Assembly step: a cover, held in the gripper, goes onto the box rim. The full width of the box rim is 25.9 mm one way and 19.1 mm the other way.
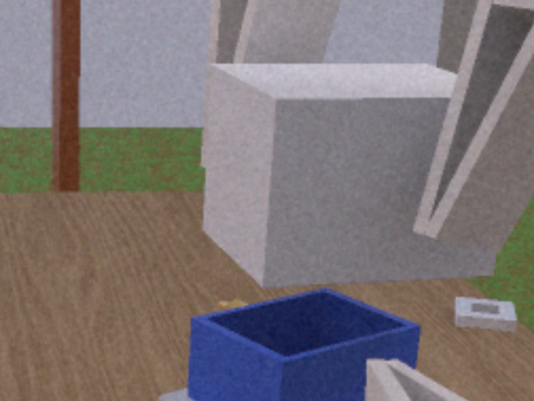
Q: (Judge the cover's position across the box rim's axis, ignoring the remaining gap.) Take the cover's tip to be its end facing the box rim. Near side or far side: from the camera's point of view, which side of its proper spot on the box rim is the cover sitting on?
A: Far side

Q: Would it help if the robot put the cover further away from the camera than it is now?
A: No

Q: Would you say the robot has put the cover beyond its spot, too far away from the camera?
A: Yes

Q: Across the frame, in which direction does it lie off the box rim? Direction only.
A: right

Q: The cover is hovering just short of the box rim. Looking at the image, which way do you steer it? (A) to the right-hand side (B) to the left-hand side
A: B

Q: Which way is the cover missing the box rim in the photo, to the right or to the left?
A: It's missing it to the right.
